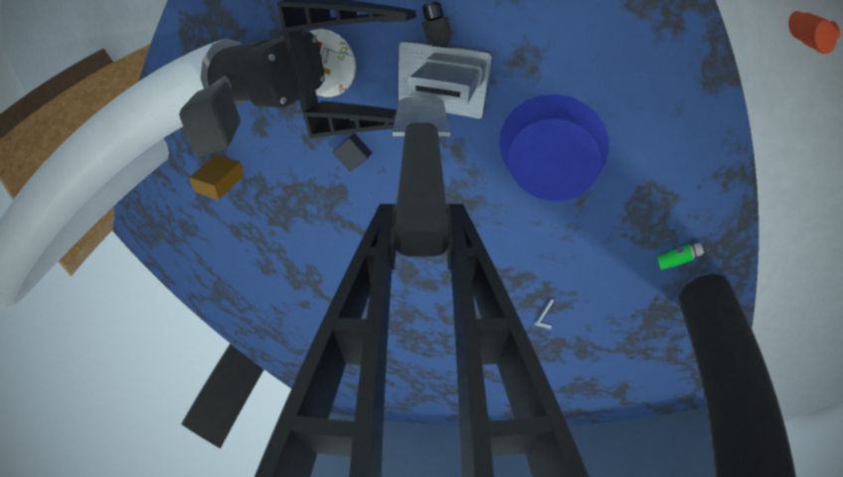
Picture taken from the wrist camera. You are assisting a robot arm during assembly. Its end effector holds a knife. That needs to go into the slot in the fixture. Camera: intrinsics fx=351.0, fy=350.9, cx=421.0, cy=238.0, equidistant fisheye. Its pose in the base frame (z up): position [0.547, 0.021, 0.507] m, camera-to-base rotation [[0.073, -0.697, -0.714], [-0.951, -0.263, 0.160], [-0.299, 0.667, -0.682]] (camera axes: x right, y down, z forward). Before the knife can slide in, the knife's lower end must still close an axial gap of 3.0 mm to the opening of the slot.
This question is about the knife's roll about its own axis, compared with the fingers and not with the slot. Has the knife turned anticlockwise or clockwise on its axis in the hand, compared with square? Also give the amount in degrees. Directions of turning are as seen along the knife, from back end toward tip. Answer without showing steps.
Clockwise, 1°

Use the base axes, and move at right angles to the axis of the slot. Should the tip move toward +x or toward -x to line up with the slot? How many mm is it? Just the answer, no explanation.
+x, 5.9 mm

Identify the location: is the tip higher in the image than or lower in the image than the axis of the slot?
Lower

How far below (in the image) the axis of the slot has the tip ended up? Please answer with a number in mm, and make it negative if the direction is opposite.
5.2

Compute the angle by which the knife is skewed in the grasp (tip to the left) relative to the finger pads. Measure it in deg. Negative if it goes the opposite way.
0

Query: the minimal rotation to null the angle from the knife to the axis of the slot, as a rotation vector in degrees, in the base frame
[-17, -7, 0]

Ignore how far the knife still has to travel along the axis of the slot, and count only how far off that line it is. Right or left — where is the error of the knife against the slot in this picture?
Left

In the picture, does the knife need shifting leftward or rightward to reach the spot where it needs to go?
It needs shifting rightward.

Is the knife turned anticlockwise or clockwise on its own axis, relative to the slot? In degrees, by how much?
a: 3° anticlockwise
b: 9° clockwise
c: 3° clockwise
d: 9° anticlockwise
a

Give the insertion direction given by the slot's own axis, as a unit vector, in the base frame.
[0.00, 0.00, -1.00]

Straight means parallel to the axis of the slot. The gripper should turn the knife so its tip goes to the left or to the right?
So the tip goes to the right.

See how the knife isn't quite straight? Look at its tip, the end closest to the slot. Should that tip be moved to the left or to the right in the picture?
Right

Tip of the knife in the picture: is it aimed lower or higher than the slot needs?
lower

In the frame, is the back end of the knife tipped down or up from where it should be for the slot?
up
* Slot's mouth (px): (437, 91)
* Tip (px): (421, 98)
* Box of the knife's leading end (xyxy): [406, 97, 435, 99]
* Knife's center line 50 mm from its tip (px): (421, 123)
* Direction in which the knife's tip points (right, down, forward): [0.00, -0.62, 0.78]
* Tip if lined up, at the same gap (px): (436, 92)
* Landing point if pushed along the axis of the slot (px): (422, 96)
